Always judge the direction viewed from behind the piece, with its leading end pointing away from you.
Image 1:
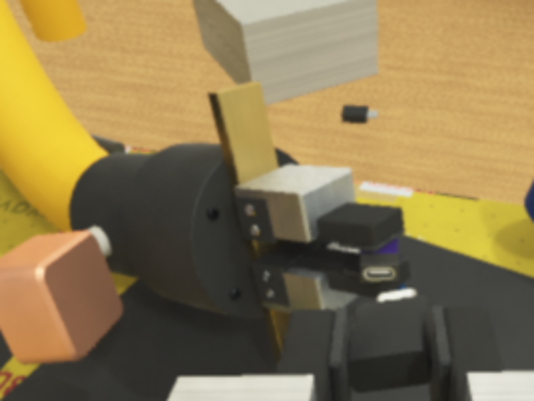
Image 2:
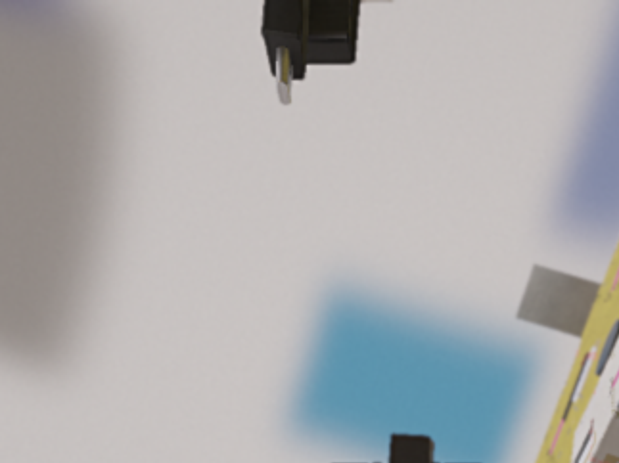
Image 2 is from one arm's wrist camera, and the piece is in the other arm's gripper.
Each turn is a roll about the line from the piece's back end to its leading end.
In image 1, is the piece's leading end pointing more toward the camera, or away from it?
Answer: away
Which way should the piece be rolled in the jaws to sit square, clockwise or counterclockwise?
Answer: clockwise
